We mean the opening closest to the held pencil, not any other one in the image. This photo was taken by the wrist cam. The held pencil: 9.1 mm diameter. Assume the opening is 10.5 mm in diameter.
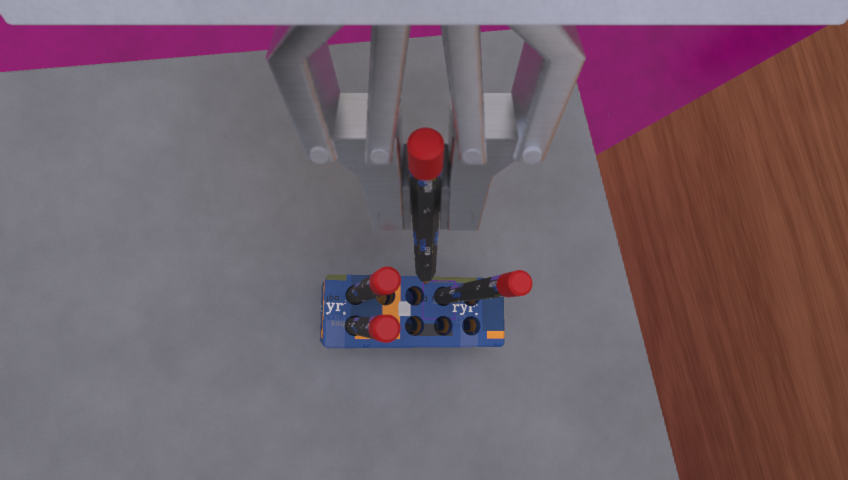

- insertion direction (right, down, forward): [-0.23, 0.16, 0.96]
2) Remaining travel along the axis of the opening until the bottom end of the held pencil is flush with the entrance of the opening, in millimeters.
Unclear when looking along the axis: probably 13 to 42 mm. A side view would help.
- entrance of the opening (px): (414, 295)
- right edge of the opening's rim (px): (424, 295)
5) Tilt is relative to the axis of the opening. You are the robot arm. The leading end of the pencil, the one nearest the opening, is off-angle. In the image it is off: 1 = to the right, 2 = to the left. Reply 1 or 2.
1
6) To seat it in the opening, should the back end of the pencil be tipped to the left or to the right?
right
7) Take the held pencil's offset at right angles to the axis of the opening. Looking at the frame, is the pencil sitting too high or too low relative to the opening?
Too high
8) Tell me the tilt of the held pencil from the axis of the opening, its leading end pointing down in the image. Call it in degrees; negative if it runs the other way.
+11
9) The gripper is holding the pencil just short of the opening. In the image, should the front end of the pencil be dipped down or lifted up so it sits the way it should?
up
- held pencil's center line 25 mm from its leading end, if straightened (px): (438, 279)
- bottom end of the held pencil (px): (425, 283)
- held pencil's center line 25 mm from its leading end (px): (425, 268)
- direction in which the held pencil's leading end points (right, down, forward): [0.00, 0.35, 0.94]
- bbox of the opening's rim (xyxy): [405, 286, 424, 305]
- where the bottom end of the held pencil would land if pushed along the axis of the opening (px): (414, 287)
